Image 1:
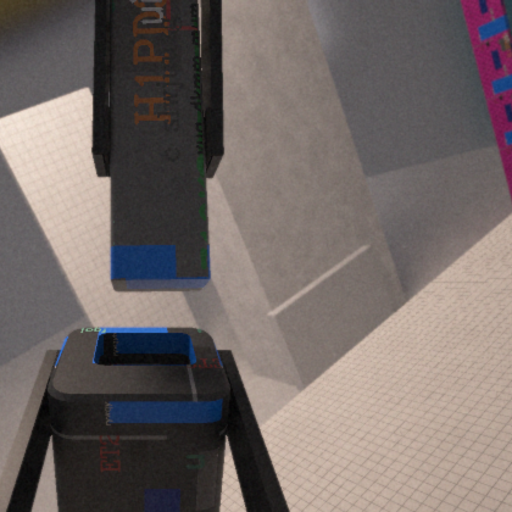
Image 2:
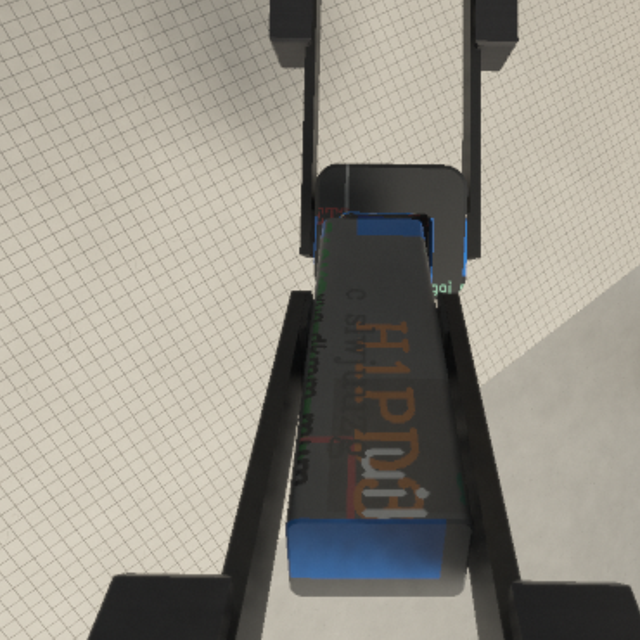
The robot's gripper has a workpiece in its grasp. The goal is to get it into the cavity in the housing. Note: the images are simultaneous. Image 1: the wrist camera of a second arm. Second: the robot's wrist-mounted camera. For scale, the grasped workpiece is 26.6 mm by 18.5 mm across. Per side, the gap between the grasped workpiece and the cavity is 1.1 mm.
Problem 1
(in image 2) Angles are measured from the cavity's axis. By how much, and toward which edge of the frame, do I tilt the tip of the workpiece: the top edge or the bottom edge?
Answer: 30° toward the bottom edge
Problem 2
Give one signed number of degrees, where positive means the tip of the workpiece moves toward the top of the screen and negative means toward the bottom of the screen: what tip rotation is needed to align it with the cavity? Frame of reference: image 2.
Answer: -30
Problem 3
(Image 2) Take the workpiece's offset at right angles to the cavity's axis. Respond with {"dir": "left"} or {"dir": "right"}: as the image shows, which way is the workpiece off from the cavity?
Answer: {"dir": "left"}
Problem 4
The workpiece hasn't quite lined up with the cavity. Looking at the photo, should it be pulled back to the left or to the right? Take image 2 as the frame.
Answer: It should be pulled back to the right.
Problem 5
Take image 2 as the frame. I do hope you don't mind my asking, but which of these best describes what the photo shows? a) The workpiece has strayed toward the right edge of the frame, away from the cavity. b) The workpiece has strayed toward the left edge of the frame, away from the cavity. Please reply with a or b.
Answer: b
